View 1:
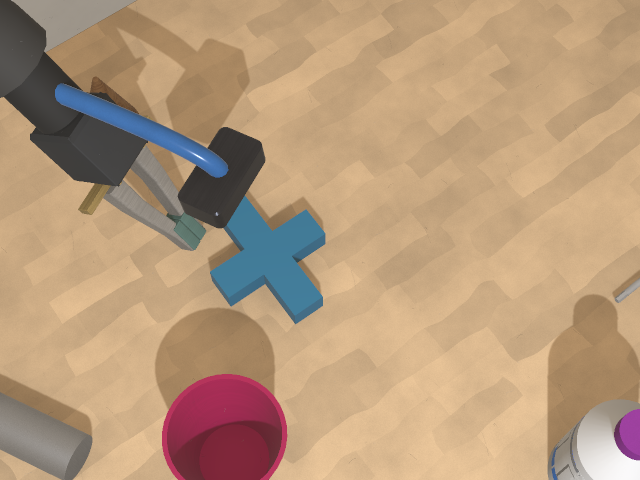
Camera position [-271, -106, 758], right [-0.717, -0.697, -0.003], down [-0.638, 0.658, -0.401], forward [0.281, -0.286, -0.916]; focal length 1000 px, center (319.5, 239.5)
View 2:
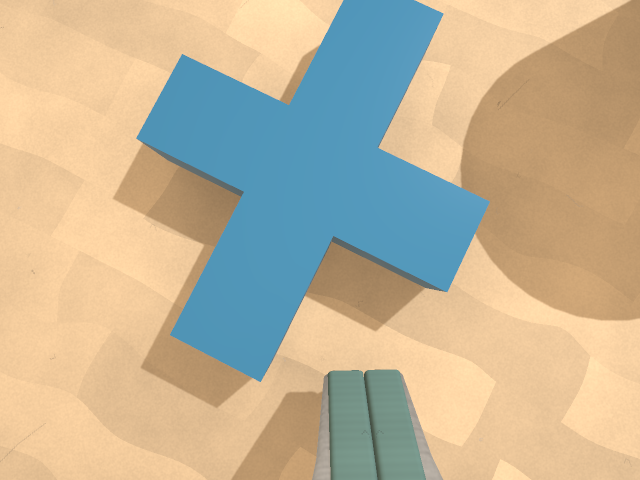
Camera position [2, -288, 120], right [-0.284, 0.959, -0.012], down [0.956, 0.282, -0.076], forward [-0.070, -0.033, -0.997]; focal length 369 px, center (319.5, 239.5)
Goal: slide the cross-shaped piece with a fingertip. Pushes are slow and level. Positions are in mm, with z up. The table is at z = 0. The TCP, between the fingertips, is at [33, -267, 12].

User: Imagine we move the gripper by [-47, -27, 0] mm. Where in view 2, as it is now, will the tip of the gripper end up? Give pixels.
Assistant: [318, 207]

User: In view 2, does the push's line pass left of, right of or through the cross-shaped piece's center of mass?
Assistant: Through it

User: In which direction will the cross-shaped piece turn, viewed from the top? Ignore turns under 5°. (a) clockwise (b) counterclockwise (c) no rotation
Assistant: c

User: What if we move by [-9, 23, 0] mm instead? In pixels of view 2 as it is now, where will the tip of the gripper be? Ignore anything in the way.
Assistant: [450, 387]

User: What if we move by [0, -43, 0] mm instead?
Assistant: [217, 348]
